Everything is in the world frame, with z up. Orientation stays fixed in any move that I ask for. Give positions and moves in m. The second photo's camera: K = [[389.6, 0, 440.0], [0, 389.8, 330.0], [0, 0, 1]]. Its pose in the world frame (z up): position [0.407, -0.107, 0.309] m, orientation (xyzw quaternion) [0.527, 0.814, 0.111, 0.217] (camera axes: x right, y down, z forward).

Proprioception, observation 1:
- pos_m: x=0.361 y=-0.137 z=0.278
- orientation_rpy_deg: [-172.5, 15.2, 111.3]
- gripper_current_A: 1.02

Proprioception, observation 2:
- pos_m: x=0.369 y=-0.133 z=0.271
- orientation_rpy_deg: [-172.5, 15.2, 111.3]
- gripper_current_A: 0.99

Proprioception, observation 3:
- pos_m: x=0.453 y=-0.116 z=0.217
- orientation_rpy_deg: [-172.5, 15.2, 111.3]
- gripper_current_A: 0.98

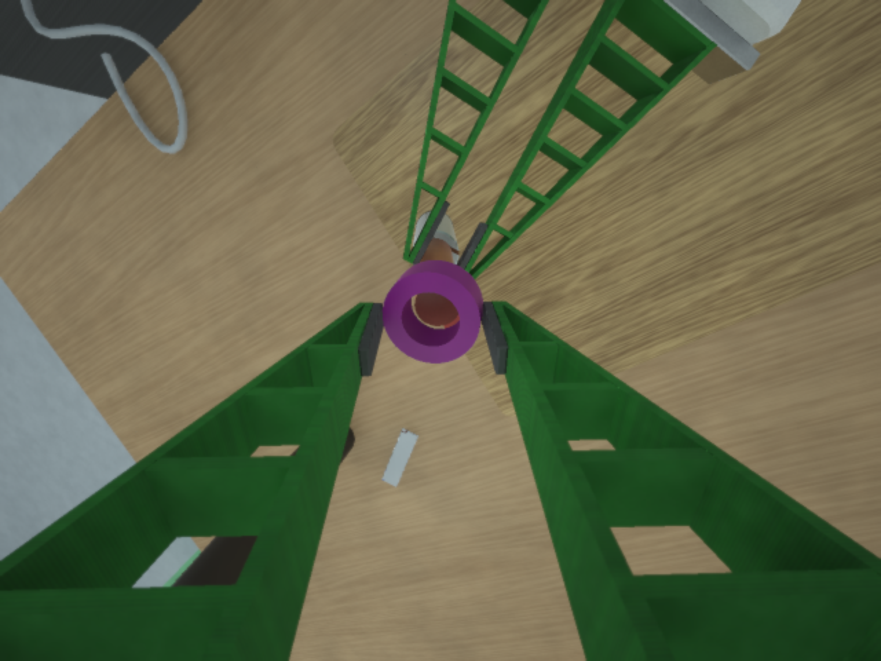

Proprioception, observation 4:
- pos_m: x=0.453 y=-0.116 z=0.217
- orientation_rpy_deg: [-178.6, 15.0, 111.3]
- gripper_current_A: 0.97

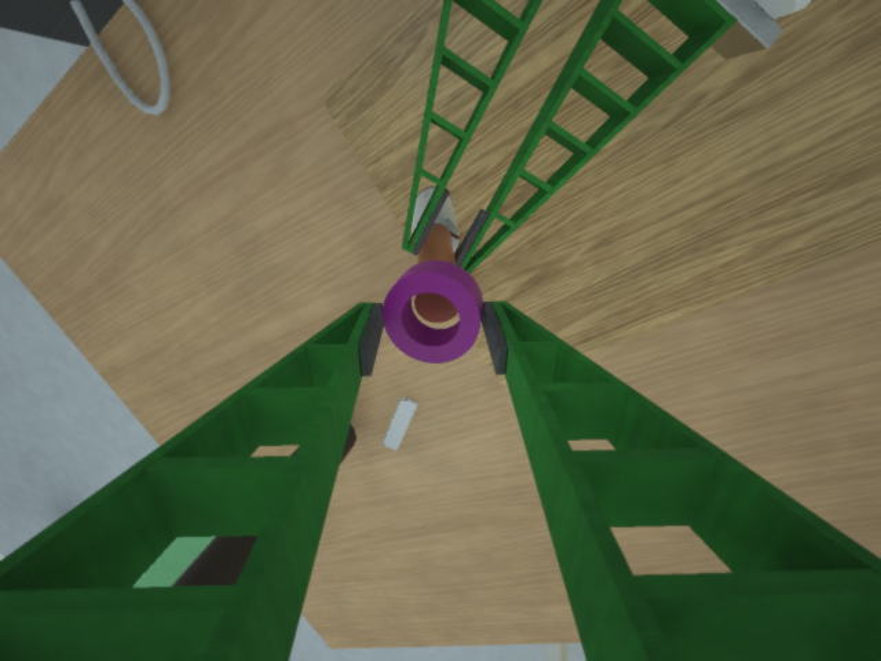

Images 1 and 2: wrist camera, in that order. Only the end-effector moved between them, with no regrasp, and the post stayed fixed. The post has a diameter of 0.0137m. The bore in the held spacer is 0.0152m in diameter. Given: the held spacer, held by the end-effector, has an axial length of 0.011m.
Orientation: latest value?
[-178.6, 15.0, 111.3]
